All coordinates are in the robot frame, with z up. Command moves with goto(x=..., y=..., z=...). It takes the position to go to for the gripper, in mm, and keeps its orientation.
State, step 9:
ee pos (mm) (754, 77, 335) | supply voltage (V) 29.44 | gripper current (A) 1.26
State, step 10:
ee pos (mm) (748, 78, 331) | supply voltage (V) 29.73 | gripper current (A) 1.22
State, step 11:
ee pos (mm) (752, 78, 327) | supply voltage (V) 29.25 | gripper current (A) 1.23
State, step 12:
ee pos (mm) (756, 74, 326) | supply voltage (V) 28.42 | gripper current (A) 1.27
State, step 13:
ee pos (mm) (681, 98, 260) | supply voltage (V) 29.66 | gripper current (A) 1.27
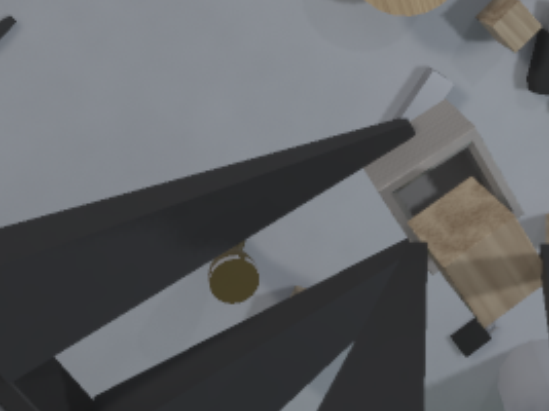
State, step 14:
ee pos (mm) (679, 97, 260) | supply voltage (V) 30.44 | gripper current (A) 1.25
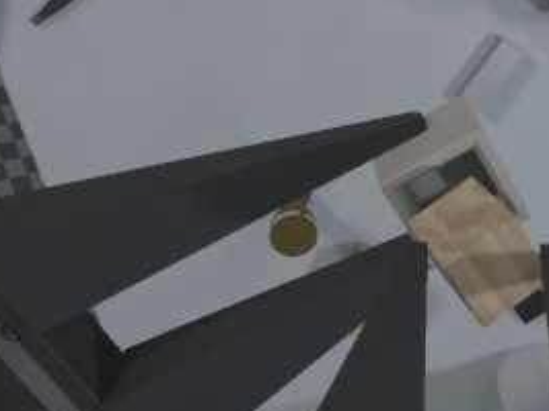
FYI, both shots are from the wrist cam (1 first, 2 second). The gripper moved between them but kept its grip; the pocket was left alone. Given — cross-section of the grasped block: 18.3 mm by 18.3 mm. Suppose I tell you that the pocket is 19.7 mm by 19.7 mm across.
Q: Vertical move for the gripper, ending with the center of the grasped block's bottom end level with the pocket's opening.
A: goto(x=679, y=97, z=255)

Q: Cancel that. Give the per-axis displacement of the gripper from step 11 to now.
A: (-73, 19, -67)

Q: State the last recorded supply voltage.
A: 30.44 V
